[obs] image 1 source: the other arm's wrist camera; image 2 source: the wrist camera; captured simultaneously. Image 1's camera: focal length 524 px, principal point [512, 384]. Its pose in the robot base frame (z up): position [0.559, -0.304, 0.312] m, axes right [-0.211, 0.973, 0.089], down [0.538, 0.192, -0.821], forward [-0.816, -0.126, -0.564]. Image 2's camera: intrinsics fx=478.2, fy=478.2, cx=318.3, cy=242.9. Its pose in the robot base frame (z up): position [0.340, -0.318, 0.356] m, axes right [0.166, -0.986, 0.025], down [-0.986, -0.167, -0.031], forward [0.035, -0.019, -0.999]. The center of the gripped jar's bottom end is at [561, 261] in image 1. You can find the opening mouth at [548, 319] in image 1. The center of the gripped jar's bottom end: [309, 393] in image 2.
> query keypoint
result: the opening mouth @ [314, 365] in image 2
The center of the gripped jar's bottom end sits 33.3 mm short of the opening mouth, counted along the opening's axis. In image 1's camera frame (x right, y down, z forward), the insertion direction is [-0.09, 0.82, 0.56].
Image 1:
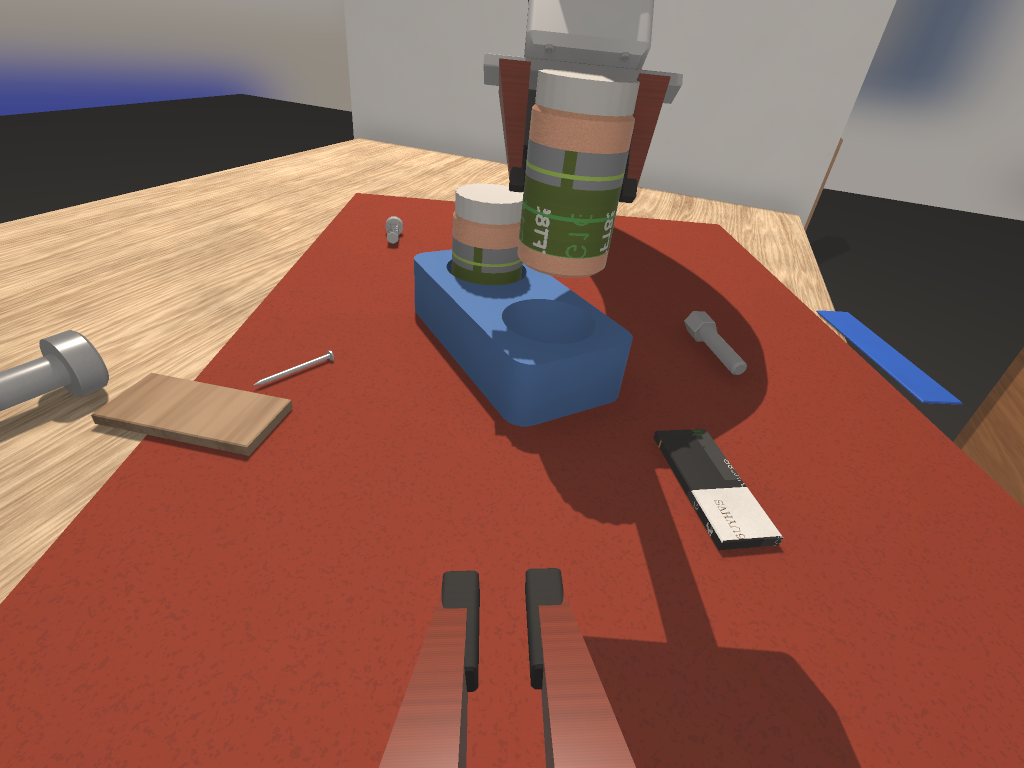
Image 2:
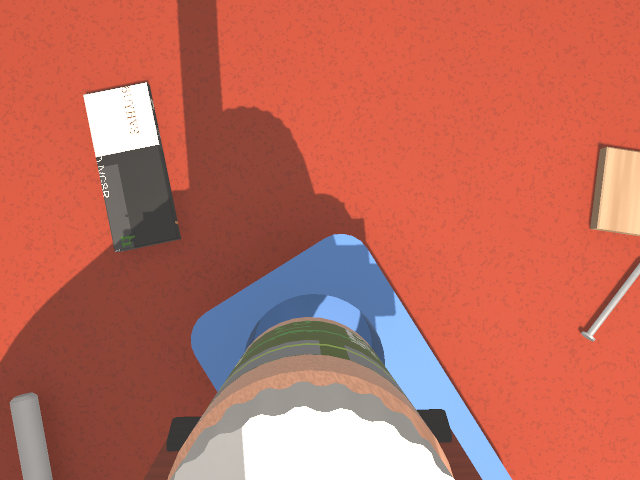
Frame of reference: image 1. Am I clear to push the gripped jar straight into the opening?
Yes. It's lined up and straight, so guide it straight in.
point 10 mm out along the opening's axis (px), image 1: [551, 303]
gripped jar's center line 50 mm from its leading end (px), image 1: [576, 157]
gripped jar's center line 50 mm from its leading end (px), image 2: [310, 468]
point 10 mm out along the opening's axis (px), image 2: [314, 371]
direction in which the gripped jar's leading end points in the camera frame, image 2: [-0.02, 0.03, 1.00]
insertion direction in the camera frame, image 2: [-0.02, 0.03, 1.00]
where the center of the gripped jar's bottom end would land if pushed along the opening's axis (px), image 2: [309, 367]
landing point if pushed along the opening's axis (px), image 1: [552, 319]
